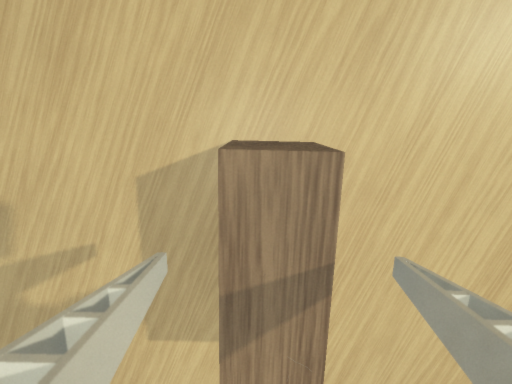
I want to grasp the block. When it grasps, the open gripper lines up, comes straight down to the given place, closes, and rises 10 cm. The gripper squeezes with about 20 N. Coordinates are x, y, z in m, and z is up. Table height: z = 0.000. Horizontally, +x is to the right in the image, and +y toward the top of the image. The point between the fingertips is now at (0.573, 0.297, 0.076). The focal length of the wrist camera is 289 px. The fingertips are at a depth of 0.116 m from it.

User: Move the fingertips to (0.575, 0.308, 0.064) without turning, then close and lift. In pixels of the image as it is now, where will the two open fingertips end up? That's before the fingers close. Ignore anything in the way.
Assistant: (178, 225) and (387, 228)

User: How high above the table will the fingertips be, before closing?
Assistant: 0.064 m

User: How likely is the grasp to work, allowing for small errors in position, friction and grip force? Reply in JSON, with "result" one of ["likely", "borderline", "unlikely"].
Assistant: {"result": "borderline"}
